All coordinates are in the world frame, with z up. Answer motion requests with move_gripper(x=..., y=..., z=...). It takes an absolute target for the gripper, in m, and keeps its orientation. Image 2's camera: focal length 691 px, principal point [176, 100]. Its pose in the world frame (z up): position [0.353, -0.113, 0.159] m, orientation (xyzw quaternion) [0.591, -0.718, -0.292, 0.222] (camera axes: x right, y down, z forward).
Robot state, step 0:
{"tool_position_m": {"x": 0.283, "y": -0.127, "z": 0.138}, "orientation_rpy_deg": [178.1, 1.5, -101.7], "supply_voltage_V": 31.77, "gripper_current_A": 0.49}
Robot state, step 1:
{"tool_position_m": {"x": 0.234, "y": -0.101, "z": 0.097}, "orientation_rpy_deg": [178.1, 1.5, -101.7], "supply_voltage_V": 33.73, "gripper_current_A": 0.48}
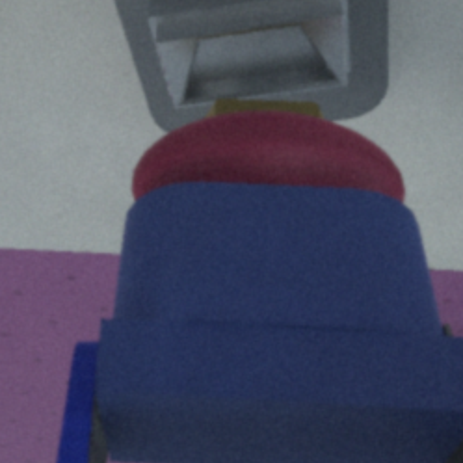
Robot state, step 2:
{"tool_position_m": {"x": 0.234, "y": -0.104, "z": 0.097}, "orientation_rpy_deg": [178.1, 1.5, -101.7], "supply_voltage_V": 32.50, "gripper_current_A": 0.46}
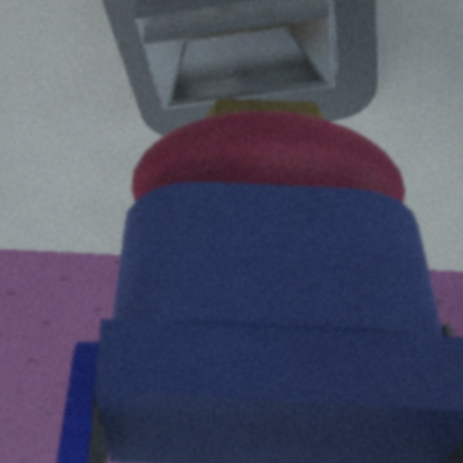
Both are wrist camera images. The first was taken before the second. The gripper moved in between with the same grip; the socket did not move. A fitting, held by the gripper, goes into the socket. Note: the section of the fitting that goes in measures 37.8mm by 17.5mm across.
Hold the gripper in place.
move_gripper(x=0.234, y=-0.104, z=0.097)
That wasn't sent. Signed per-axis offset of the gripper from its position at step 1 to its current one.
{"x": 0.000, "y": -0.003, "z": 0.000}
